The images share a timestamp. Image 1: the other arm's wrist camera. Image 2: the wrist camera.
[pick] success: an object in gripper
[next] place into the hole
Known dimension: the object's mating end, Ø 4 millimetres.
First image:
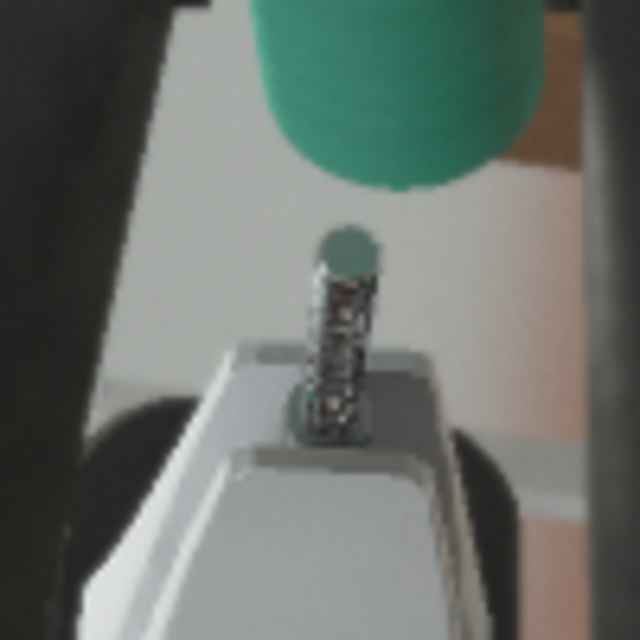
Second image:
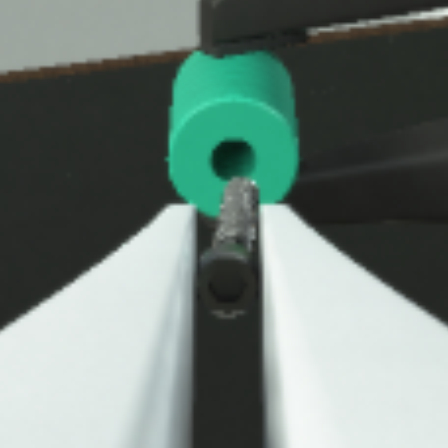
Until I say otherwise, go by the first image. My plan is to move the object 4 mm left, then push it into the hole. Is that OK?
No. That move goes the wrong way. Swing the object's tail end 6° right and 4° towards the camera, pivoting on its leading end. Shift the object 4 mm right. Then guide it straight in.
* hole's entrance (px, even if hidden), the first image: (403, 67)
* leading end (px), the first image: (350, 253)
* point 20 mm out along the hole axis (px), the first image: (417, 229)
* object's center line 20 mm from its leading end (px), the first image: (334, 366)
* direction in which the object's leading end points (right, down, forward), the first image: [0.12, -0.50, -0.86]
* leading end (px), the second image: (241, 194)
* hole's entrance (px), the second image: (233, 160)
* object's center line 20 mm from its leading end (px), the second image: (233, 246)
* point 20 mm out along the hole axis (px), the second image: (234, 224)
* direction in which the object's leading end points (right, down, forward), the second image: [0.05, -0.29, 0.96]
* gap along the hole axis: 22 mm
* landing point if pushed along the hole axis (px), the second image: (240, 127)
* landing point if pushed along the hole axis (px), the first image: (326, 79)
